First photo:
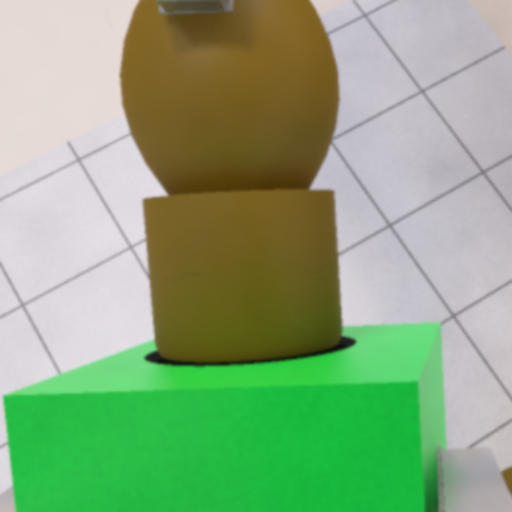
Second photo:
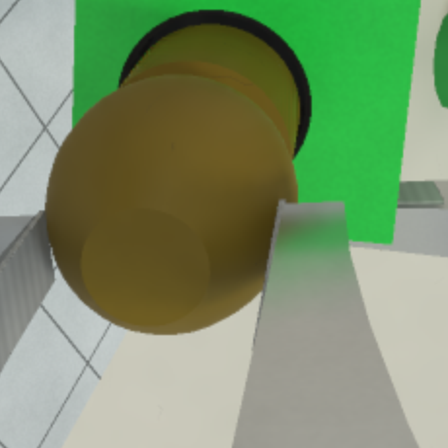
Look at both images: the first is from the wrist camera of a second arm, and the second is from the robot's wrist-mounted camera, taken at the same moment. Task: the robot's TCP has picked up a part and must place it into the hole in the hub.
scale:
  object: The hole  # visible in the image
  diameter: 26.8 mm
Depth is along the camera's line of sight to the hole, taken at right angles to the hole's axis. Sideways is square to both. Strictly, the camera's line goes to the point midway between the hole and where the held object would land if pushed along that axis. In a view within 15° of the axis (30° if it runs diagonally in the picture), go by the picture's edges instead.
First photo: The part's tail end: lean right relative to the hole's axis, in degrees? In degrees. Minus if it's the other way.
0
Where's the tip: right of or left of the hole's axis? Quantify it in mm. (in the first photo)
Left, 0.1 mm
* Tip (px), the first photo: (251,346)
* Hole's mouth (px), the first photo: (252,348)
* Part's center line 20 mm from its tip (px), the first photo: (240,200)
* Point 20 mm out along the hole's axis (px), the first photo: (241,201)
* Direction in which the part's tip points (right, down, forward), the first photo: [0.05, 0.99, 0.12]
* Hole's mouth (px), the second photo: (214,104)
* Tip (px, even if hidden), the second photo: (214,106)
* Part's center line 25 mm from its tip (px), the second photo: (187,168)
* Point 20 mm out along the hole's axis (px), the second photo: (193,153)
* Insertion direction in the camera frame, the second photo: [0.04, -0.27, 0.96]
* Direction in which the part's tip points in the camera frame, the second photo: [0.04, -0.27, 0.96]
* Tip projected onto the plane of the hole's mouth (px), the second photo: (214,105)
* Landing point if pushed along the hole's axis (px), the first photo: (251,348)
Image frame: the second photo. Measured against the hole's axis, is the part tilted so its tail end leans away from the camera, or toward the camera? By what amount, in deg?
0 deg
